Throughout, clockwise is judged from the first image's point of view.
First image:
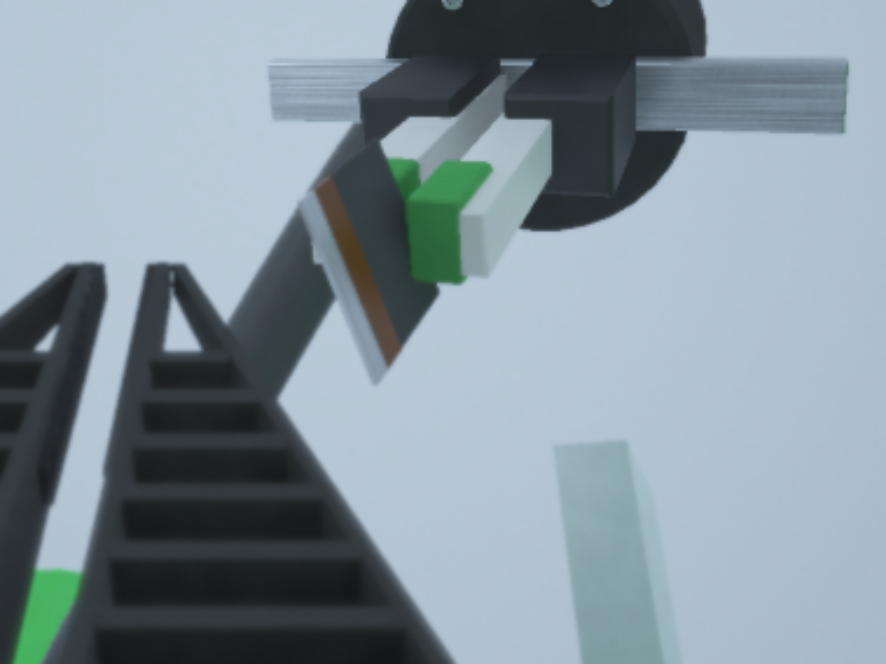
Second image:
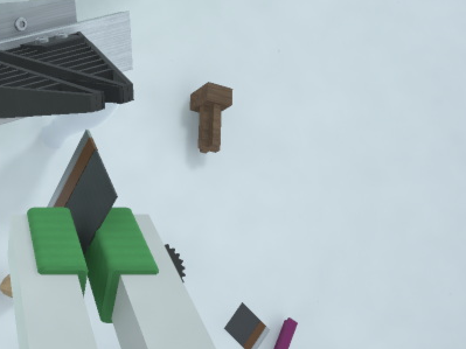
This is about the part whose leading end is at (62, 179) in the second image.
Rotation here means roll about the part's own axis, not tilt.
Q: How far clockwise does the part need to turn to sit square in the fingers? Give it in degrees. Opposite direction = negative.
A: +19
